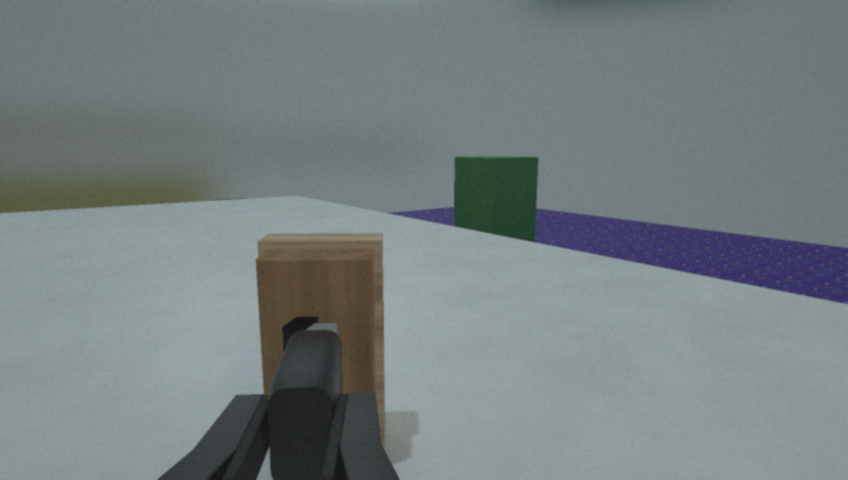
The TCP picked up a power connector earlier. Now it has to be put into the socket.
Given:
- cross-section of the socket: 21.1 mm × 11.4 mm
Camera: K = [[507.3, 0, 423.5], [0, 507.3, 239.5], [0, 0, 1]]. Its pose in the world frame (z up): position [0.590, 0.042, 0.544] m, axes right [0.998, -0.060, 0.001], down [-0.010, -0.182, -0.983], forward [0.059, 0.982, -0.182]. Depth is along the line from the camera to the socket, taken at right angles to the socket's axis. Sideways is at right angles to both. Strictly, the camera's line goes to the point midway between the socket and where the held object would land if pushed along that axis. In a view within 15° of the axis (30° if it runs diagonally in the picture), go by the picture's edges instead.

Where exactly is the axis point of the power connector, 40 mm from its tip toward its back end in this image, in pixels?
(304, 422)
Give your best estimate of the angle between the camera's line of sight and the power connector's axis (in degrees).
22°
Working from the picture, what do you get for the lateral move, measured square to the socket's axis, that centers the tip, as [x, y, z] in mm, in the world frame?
[-6.4, 0.0, 0.2]
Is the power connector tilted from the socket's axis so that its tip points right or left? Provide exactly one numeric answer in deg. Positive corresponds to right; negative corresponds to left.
-2
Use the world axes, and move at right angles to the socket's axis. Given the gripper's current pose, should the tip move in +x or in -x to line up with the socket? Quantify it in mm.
-x, 6 mm
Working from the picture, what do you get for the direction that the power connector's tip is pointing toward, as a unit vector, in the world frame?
[-0.06, 1.00, -0.03]
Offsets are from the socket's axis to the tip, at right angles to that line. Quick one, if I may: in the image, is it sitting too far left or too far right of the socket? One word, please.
right
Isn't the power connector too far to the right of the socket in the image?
Yes
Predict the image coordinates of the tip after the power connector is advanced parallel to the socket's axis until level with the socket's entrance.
(322, 348)
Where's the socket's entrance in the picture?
(301, 348)
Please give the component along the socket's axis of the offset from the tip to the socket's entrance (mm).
6 mm
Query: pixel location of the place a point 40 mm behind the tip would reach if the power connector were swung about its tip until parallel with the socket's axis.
(294, 427)
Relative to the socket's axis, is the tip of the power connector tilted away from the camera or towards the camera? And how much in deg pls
Away, 3°
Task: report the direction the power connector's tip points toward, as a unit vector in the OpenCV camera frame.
[-0.12, -0.15, 0.98]
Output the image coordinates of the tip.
(319, 355)
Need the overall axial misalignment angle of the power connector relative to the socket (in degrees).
4°
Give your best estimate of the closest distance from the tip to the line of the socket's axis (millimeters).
6 mm
